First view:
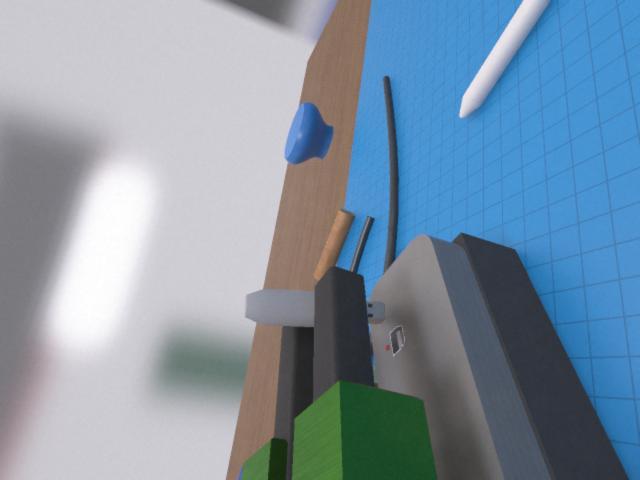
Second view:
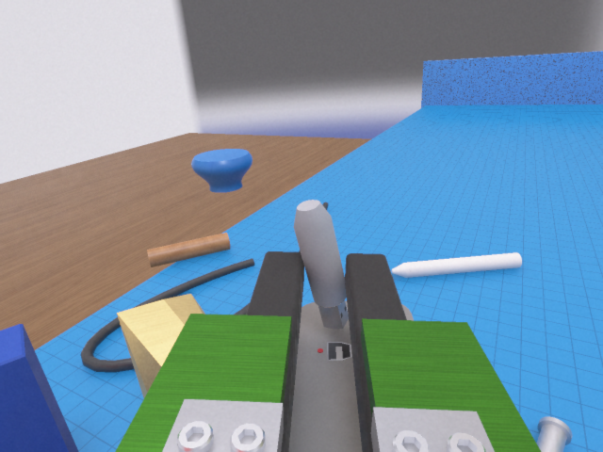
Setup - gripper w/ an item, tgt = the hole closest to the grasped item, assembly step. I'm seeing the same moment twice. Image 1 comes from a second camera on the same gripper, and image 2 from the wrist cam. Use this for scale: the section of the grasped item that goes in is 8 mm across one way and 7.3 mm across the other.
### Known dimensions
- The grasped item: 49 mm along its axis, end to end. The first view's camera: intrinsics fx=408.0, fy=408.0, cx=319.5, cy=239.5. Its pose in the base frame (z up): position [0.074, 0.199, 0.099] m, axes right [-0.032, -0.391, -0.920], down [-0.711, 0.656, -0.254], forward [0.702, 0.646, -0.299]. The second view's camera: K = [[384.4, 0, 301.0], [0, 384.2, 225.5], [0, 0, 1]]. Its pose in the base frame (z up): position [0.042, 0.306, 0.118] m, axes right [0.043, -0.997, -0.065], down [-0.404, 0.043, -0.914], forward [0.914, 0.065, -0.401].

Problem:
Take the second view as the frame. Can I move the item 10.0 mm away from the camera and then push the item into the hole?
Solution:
No. That move goes the wrong way. Tilt the item's tail end 9° right and 5° away from the camera, pivoting on its leading end. Twist it 26° counterclockwise, as seen from its tail end. Shift the item 10.0 mm toward the camera. Then guide it straight in.
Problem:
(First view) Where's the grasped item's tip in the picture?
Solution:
(381, 312)
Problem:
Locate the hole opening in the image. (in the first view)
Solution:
(397, 338)
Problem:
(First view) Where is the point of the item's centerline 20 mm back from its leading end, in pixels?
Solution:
(328, 309)
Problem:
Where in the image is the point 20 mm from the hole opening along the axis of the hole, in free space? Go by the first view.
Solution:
(346, 328)
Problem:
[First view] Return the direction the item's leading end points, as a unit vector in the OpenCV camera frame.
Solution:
[0.97, 0.09, 0.24]
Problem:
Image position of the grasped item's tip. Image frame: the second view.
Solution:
(337, 321)
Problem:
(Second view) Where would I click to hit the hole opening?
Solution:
(339, 350)
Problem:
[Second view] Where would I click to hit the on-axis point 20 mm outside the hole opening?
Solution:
(337, 303)
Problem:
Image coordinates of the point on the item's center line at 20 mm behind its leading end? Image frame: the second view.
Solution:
(326, 279)
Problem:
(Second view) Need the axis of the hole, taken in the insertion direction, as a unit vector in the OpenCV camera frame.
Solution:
[0.07, 0.91, 0.40]
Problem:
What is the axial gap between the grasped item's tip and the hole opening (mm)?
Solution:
4.8
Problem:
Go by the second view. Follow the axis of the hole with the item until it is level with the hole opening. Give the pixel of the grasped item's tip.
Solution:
(337, 332)
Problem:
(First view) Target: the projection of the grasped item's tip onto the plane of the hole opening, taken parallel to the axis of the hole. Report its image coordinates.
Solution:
(392, 315)
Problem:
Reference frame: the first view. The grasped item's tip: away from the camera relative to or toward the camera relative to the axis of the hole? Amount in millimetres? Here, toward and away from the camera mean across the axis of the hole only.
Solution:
6.2 mm away
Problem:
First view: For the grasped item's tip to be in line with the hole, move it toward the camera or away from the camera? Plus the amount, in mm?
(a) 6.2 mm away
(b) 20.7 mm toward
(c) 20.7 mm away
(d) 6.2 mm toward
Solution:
d
